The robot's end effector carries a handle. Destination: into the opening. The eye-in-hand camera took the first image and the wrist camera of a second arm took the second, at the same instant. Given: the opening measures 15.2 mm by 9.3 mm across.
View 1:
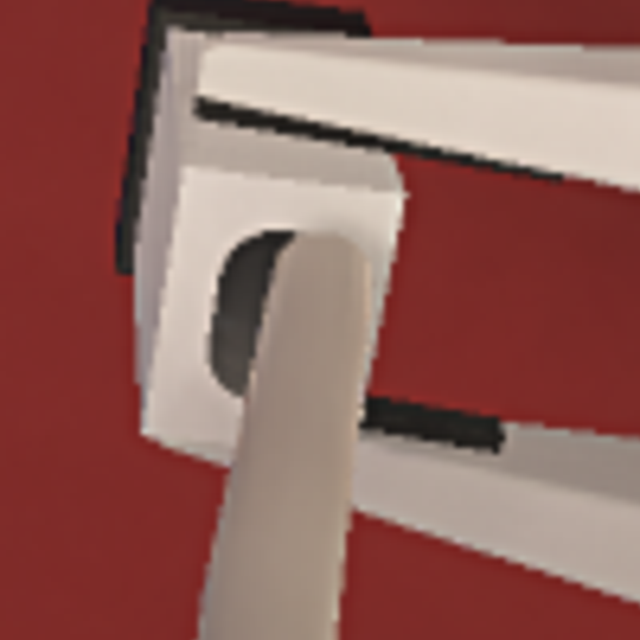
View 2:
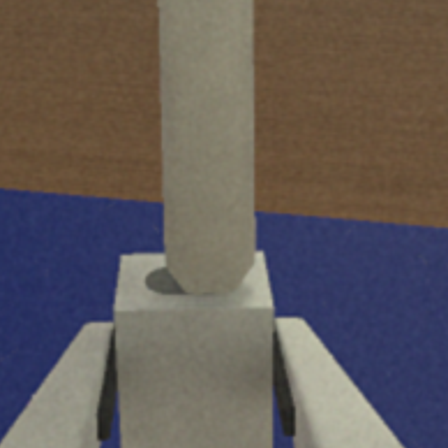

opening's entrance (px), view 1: x=270, y=317
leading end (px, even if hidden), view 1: x=322, y=295
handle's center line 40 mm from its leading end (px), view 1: x=285, y=529
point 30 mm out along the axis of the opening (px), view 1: x=303, y=497
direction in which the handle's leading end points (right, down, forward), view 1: [0.11, -0.41, 0.91]
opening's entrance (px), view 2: x=192, y=279
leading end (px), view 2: x=210, y=288
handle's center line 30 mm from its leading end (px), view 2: x=207, y=92
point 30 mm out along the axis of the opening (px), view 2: x=188, y=96
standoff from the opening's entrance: 0.0005 m
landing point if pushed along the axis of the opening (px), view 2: x=210, y=291
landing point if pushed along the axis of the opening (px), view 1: x=322, y=292
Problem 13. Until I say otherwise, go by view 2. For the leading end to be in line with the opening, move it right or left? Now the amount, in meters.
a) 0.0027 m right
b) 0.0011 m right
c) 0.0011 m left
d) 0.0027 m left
d
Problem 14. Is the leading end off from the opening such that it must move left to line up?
yes
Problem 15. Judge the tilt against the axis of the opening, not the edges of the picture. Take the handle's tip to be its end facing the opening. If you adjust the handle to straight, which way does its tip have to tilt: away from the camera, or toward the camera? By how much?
Away from the camera, 9 degrees
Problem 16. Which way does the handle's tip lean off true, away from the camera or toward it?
Toward
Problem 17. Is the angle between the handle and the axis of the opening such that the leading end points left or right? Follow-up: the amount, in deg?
0°
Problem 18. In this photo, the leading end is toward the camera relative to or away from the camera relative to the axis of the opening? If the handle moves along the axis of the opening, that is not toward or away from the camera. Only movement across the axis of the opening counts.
toward
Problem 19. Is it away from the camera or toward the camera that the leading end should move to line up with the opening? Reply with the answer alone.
away
